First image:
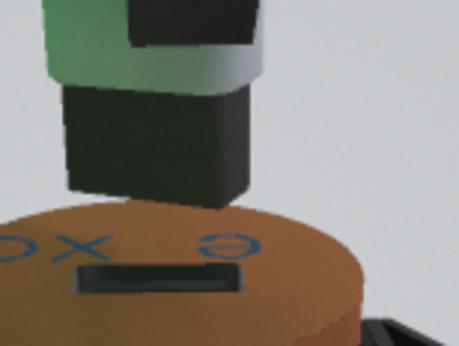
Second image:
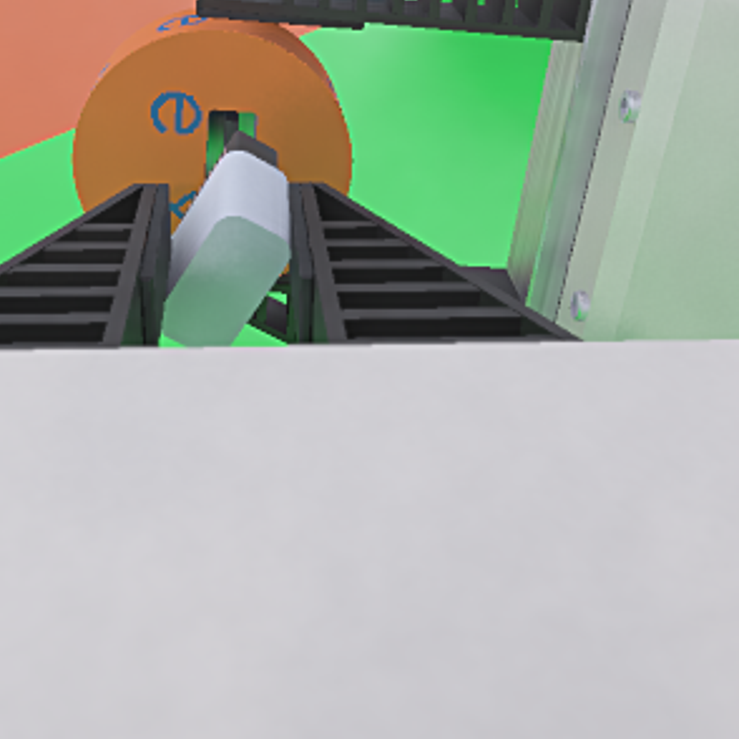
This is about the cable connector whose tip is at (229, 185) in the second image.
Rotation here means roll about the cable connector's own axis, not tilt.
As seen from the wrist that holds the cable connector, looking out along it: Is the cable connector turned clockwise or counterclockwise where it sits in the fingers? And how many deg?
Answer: 31.0 degrees clockwise

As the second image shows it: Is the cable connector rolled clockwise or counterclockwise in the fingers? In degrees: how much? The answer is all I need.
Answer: 31.0 degrees clockwise

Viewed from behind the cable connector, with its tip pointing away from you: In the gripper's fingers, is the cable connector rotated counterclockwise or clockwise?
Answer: clockwise
